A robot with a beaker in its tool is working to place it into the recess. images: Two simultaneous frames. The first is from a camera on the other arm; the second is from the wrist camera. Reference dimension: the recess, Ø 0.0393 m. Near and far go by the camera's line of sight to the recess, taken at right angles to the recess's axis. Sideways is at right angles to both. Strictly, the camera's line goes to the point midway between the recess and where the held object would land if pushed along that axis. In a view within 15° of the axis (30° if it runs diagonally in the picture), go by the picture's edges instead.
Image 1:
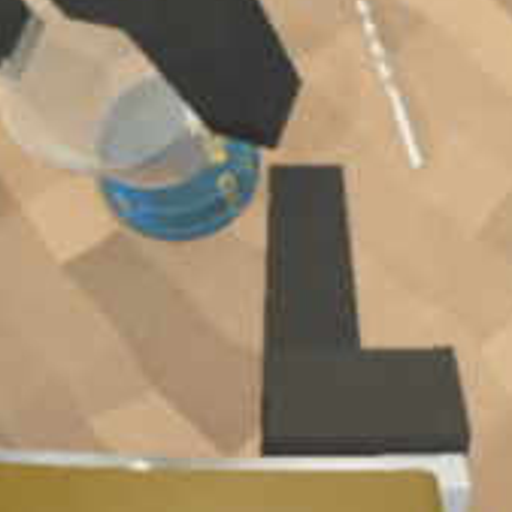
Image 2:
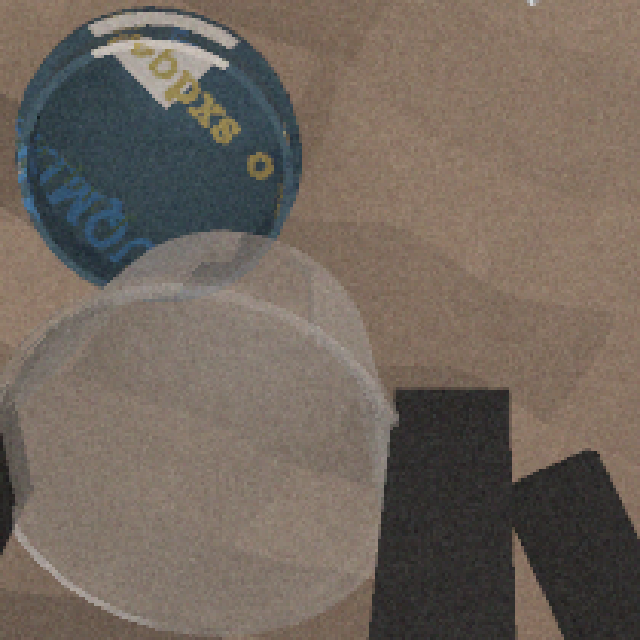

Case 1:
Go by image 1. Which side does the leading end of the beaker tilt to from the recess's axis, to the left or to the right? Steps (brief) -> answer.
Leading end at (160, 110)
20 mm back along its center line: (124, 71)
If it were straight, that would be at (143, 65)
The difference has a component of 20.6 px to the left
At about 5.14 px/mm, that's 20.6 / 5.14 = 4.0 mm
Its rear end leans asin(4.0 / 20) = 12° that way, so its leading end points to the right
Answer: right

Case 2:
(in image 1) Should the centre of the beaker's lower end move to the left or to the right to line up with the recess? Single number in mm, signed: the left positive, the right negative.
0.0

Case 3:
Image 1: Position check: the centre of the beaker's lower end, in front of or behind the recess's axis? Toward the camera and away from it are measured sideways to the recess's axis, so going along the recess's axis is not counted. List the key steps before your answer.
Image 1: leading end at (160, 110), recess at (170, 140)
Image 2: leading end at (235, 354), recess at (157, 175)
Let g be the gap along the axis, d the offset away from image 1's camera, and s the offset to the right in image 1
s ≈ 0.0 mm
In image 1 it looks 6.8 mm out along the axis: 0.44 g + 0.9 d = 6.8
In image 2 it looks 20.8 mm out along the axis: 0.26 g - 0.53 d - 0.81 s = 20.8
Solving: g = 47.8 mm, d = -15.8 mm
Answer: in front
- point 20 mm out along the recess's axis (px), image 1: (158, 107)
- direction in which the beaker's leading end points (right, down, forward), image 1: [0.23, 0.31, 0.92]
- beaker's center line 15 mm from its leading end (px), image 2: (216, 413)
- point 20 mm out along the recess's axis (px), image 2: (152, 211)
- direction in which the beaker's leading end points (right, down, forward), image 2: [0.00, -0.53, 0.85]
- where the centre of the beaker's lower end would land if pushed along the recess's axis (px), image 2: (233, 243)
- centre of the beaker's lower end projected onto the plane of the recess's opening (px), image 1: (189, 191)

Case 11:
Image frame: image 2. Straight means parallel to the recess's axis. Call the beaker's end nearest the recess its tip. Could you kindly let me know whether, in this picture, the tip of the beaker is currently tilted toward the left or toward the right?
The tip is tilted toward the right.

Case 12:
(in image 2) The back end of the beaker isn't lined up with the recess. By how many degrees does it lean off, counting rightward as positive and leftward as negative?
-8°

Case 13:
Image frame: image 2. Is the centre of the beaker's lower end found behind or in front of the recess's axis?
behind
